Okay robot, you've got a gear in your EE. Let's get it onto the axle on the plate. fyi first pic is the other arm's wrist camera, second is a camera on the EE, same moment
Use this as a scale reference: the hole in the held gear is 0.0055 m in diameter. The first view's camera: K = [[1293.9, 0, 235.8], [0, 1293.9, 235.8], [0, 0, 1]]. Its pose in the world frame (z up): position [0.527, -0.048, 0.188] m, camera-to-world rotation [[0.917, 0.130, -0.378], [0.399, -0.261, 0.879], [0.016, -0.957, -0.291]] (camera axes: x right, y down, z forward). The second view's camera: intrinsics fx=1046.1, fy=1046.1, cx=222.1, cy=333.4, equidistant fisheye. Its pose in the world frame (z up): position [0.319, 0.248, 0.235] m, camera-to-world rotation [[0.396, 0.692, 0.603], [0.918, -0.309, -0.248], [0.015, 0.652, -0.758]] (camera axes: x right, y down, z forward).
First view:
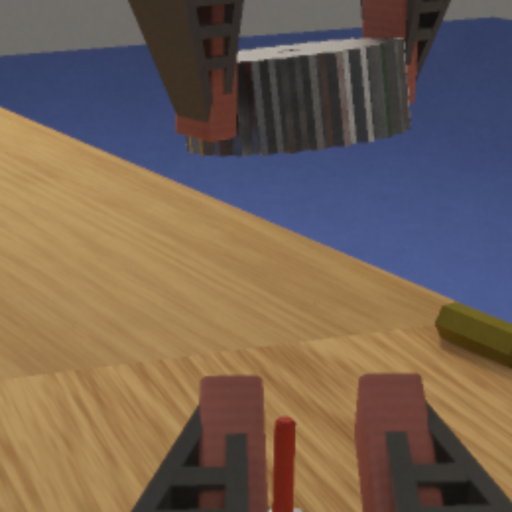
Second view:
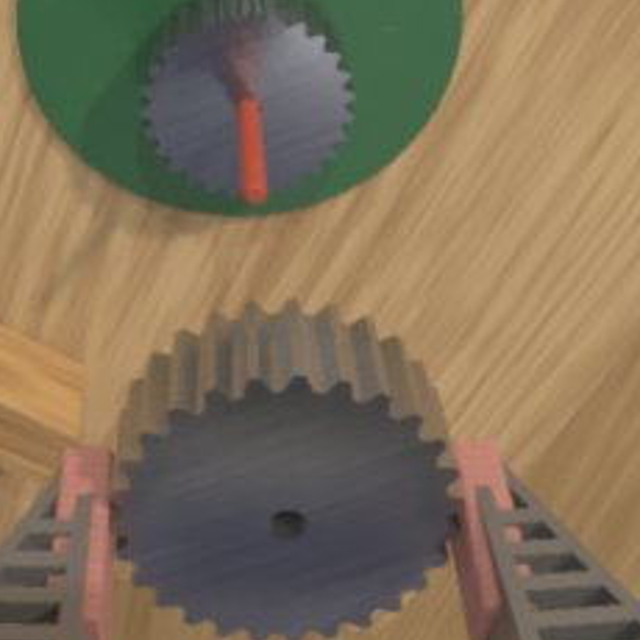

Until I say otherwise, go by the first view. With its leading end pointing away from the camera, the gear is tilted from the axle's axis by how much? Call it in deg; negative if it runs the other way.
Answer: -6
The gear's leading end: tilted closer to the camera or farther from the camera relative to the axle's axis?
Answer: Closer
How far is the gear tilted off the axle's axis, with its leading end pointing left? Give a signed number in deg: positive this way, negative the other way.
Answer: -8
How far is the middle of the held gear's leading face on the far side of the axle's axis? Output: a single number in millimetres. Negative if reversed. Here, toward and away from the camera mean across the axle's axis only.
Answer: 1.1
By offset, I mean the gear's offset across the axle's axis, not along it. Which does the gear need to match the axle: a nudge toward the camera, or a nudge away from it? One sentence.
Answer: It needs a nudge toward the camera.
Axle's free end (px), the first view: [285, 419]
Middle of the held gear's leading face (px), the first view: [298, 137]
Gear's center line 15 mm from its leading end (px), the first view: [291, 69]
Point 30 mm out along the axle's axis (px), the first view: [288, 298]
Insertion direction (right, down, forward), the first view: [-0.02, 0.96, 0.29]
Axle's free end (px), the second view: [254, 195]
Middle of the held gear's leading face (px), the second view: [281, 440]
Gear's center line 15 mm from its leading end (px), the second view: [285, 505]
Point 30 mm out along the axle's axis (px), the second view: [260, 288]
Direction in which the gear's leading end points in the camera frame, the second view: [0.01, -0.52, 0.85]
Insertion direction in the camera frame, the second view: [-0.01, -0.65, 0.76]
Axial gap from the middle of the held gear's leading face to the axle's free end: 67.0 mm
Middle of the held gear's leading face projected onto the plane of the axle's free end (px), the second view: [262, 196]
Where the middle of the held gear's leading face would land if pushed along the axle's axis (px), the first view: [290, 417]
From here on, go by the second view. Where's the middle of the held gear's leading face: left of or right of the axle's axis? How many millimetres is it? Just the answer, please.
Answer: Right, 1.6 mm
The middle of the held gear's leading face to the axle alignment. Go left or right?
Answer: Left
